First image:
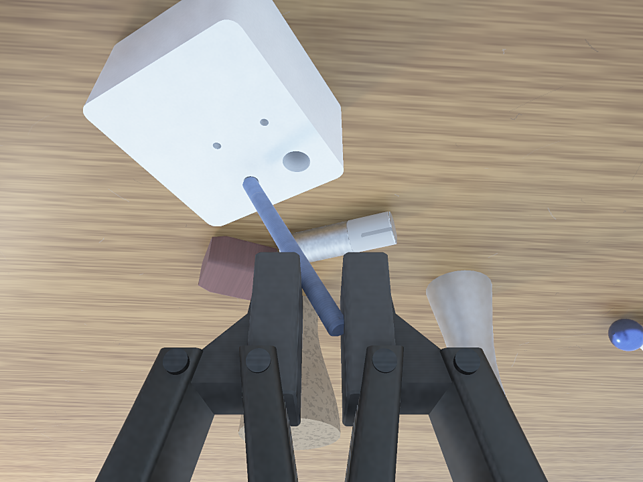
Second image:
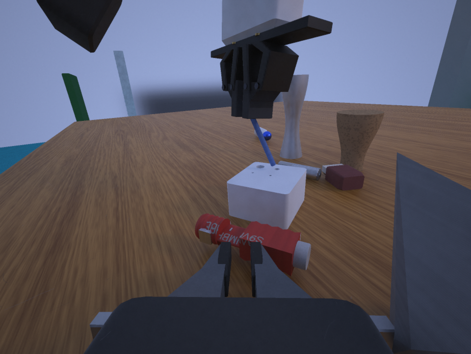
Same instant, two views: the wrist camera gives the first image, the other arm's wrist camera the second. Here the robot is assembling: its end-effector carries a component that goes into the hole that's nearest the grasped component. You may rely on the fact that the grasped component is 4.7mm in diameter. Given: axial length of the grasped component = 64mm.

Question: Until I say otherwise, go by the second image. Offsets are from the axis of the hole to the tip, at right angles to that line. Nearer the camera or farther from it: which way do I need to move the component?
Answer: Farther from it.
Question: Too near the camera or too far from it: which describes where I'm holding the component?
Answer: Too near the camera.
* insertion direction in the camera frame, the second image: [0.05, 0.92, 0.38]
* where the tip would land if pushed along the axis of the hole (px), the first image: [250, 173]
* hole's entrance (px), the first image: [251, 181]
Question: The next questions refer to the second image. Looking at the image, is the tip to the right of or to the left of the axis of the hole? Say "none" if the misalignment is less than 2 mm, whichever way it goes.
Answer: left
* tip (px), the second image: [273, 165]
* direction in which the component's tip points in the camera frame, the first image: [-0.40, -0.57, 0.72]
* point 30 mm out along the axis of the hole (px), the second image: [277, 136]
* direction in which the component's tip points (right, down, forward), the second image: [0.42, 0.90, 0.11]
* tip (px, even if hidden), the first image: [249, 183]
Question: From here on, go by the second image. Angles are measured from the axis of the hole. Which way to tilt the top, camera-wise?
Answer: Toward the camera.
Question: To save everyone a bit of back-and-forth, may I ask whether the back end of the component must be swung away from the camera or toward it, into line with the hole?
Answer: Toward
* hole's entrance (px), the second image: [276, 169]
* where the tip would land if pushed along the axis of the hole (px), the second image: [273, 169]
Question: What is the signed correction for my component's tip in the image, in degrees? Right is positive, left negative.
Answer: -24°
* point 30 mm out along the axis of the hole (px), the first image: [241, 258]
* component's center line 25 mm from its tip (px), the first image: [277, 228]
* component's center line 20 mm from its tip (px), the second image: [264, 145]
